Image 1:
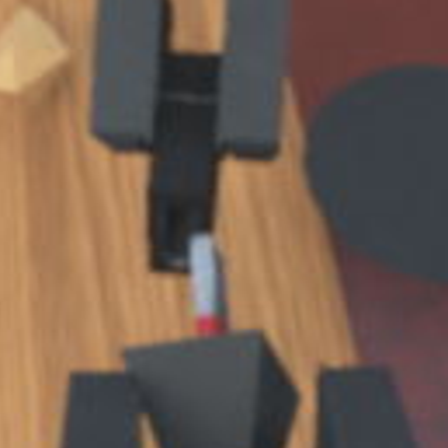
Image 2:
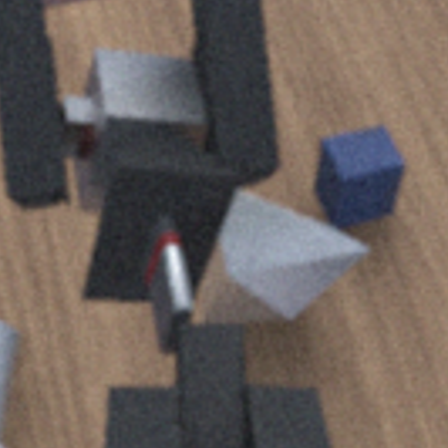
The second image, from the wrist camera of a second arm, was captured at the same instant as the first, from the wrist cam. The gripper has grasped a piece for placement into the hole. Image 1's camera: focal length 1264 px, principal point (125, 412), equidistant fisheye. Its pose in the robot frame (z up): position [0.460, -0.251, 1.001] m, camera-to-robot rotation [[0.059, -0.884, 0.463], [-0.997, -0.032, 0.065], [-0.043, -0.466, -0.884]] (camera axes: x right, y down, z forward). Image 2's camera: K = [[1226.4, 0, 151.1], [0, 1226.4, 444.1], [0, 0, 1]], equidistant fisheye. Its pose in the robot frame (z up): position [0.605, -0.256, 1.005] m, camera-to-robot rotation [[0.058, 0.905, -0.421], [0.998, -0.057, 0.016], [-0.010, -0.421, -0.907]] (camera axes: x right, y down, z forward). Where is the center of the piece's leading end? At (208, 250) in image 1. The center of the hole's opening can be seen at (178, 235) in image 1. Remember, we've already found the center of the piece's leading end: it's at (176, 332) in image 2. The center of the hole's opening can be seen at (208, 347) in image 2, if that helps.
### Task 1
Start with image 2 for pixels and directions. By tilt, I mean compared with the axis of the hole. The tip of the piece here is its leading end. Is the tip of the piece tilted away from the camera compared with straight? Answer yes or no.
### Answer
no
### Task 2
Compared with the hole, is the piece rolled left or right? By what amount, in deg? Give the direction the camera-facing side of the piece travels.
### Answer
14.8° right
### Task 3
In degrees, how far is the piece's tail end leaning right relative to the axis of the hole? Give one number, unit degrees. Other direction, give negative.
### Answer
-8.7
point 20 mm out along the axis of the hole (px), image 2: (204, 186)
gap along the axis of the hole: 1.8 mm
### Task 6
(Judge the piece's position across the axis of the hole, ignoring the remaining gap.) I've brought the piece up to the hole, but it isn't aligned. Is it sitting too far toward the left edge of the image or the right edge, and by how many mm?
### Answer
The left edge, 3.4 mm
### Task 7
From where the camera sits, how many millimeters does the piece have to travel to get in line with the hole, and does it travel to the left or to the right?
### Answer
3.4 mm, to the right
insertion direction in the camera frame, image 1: [0.12, -0.82, 0.56]
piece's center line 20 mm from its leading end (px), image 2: (150, 205)
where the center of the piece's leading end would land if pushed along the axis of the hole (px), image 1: (209, 238)
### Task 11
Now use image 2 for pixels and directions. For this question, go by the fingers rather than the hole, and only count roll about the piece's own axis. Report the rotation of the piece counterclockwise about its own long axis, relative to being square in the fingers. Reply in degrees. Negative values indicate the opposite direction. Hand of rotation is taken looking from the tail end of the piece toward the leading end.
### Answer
15.6
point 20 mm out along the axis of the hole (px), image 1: (158, 385)
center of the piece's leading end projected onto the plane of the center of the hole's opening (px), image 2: (176, 347)
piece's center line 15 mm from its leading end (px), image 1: (216, 382)
